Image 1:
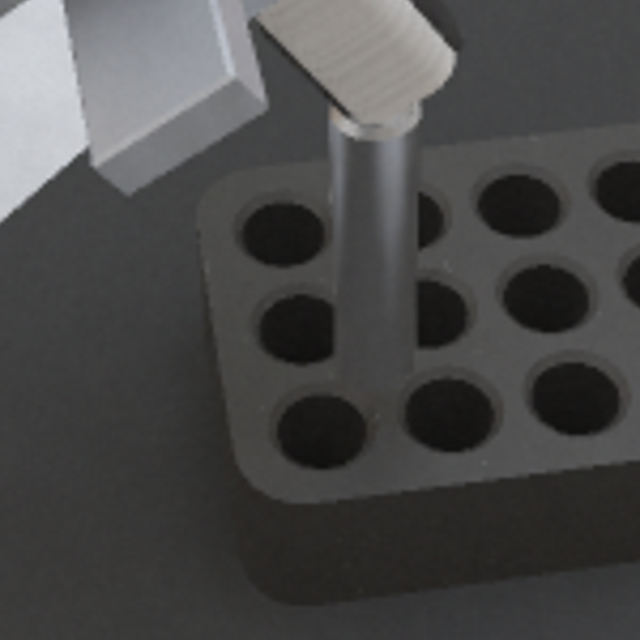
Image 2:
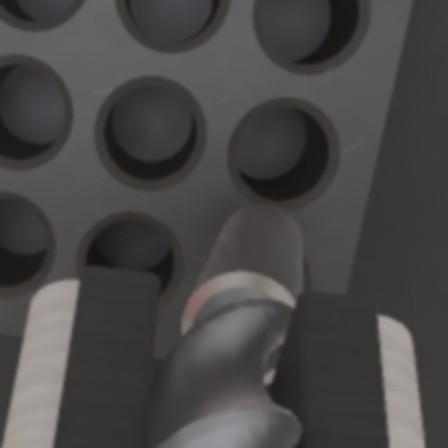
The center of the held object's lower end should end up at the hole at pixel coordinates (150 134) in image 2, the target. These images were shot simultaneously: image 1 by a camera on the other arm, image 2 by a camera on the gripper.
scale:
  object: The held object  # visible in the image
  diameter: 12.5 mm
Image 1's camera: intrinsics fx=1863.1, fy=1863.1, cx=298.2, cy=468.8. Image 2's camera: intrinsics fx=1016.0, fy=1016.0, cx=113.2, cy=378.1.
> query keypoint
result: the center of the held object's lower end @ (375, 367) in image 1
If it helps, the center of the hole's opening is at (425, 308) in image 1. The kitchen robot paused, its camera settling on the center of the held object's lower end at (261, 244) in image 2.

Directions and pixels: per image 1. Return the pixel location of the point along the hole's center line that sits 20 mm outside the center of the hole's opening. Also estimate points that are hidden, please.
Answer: (432, 230)

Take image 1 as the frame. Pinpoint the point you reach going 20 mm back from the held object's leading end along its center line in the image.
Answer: (375, 275)

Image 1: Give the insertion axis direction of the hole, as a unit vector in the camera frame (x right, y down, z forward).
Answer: [0.00, 0.55, 0.84]

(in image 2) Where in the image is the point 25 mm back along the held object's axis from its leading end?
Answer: (253, 279)

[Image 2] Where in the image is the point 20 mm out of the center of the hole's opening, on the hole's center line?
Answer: (148, 147)

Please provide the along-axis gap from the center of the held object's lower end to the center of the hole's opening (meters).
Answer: 0.0111

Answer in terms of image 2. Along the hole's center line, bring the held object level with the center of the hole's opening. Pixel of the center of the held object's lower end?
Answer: (254, 231)

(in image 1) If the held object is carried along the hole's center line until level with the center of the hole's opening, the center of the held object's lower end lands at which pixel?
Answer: (372, 408)

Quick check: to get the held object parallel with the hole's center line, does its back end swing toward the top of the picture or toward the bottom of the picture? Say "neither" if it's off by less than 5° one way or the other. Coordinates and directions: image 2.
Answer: neither

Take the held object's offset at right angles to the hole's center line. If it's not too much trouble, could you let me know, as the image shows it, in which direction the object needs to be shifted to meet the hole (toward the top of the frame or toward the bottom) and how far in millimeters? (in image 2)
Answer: Toward the top of the frame, 15.0 mm

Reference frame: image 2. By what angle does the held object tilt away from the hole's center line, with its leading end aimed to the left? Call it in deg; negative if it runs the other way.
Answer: -8

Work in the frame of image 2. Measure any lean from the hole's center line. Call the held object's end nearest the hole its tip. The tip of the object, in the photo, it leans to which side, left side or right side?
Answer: right

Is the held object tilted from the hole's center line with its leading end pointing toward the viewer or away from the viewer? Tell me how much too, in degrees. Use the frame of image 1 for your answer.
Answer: 7° toward
